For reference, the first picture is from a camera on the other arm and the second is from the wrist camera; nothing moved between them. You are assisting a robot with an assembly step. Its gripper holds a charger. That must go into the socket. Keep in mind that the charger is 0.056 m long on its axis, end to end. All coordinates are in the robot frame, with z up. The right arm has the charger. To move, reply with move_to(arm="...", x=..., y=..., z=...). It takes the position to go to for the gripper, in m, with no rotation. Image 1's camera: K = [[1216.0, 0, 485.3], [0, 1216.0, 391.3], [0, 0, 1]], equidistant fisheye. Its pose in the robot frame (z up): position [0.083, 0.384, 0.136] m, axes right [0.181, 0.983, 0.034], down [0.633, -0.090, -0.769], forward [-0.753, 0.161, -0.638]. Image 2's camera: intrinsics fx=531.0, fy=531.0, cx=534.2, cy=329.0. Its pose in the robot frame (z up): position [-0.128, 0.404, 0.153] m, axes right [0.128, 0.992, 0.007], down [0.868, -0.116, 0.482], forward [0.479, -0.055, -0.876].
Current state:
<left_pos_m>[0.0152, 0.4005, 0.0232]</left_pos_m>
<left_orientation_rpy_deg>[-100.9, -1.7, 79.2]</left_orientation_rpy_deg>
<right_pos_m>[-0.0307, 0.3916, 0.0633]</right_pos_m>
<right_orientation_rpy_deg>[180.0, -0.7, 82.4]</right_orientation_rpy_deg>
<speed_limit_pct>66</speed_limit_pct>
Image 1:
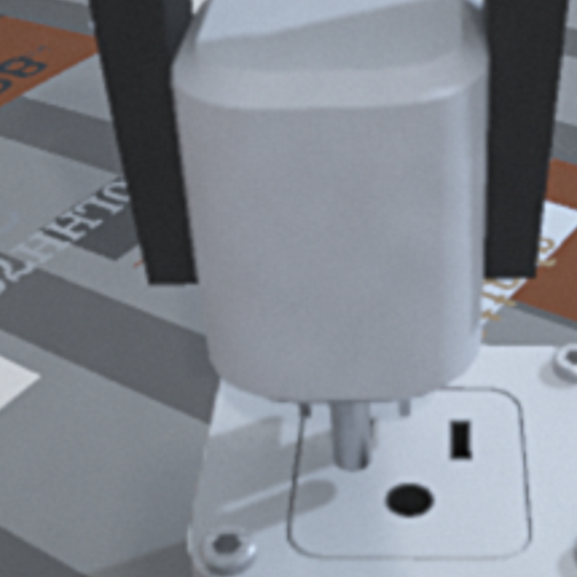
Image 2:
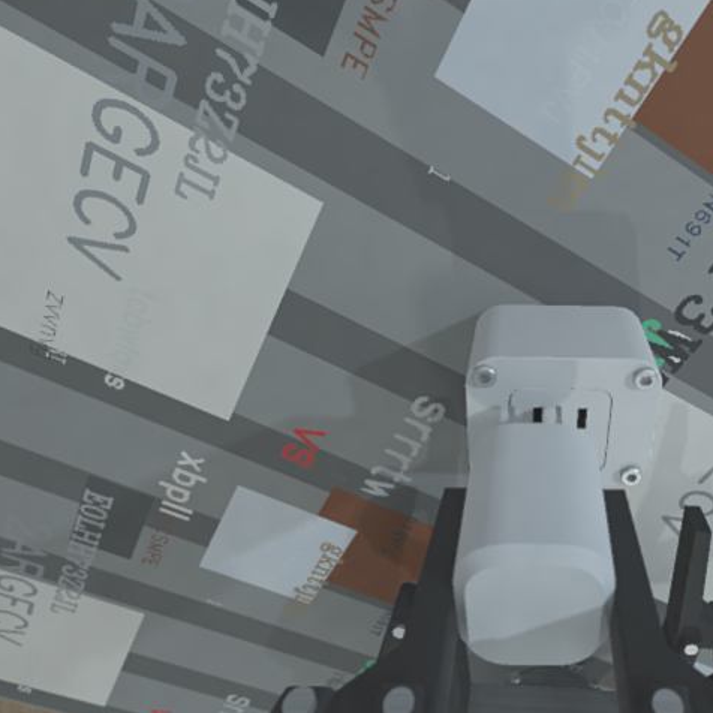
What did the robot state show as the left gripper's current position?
[0.0152, 0.4005, 0.0232]
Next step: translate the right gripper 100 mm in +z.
move_to(arm="right", x=-0.0307, y=0.3916, z=0.1633)
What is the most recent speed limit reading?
66%
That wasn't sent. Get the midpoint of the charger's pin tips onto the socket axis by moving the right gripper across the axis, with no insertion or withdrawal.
move_to(arm="right", x=-0.0259, y=0.3980, z=0.0633)
